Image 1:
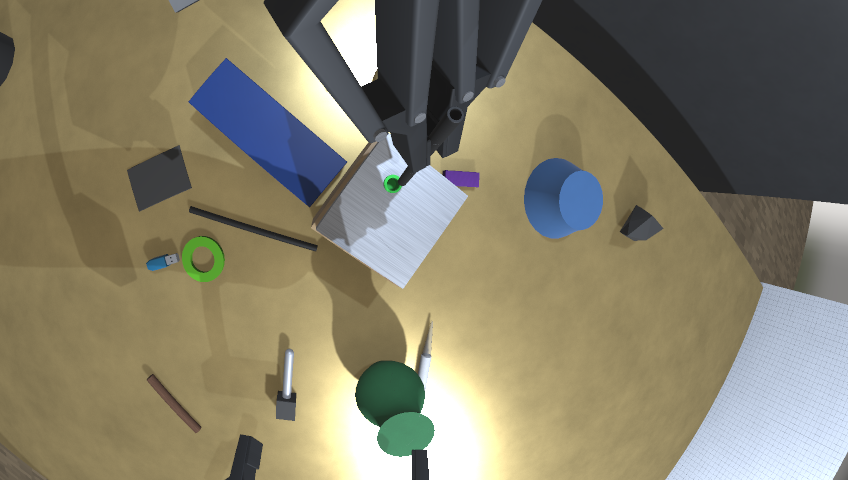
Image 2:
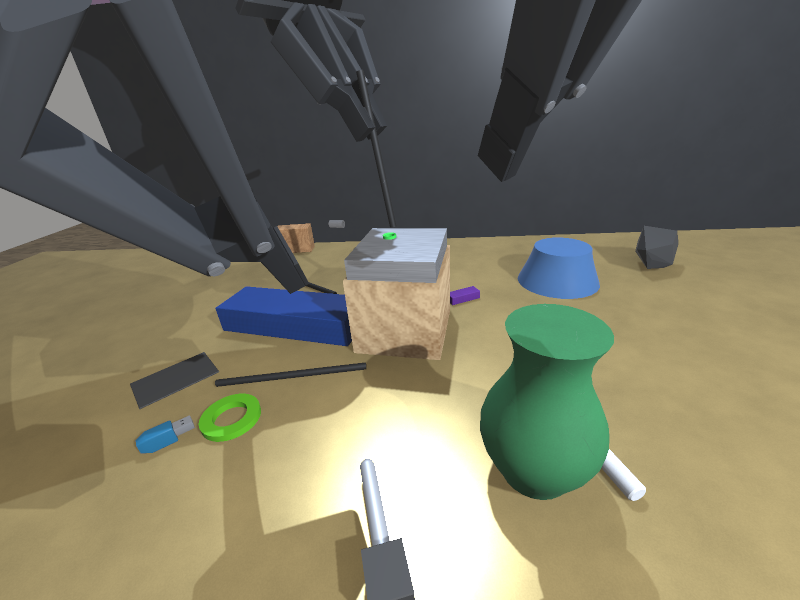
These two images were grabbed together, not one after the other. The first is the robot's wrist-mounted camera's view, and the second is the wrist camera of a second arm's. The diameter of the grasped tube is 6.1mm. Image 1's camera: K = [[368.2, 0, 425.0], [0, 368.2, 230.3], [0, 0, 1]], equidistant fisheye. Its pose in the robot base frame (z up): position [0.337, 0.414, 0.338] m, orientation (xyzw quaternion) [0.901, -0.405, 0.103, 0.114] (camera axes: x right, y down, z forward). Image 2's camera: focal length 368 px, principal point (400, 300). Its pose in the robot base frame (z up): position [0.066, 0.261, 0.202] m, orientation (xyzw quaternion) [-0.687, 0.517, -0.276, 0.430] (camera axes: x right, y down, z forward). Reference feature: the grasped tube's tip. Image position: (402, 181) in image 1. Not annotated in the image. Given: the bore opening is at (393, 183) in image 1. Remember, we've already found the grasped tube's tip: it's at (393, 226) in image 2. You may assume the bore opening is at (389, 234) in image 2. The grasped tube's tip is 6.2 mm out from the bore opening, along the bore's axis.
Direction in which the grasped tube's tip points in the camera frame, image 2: [0.20, 0.91, 0.35]

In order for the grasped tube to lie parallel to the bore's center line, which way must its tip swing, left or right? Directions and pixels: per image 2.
Left

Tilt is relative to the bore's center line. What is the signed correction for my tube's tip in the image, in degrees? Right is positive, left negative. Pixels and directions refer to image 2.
-8°
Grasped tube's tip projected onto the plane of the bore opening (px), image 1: (400, 181)
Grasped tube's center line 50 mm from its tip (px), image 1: (415, 164)

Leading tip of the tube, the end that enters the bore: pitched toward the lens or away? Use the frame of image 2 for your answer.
Toward the lens

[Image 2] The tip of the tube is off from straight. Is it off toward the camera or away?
toward
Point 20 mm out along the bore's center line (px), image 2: (387, 213)

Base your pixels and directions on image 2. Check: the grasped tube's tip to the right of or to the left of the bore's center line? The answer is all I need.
Right

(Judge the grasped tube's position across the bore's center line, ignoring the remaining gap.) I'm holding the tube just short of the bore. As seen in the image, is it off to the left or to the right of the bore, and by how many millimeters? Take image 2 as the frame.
To the right, 4.0 mm
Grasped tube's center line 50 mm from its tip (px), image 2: (381, 170)
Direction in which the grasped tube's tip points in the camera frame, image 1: [-0.20, 0.05, 0.98]

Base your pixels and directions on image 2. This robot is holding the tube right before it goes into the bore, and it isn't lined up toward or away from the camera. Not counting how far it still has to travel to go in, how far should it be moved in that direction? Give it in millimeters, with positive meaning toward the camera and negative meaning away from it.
+3.1 mm

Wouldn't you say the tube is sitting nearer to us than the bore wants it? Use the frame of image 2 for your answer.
No
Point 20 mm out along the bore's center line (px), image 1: (399, 183)
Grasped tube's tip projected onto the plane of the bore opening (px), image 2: (393, 233)

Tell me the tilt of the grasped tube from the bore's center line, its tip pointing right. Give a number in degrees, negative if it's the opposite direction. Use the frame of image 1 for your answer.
4

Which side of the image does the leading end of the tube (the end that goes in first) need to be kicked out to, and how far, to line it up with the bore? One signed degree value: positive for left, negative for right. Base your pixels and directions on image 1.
4°
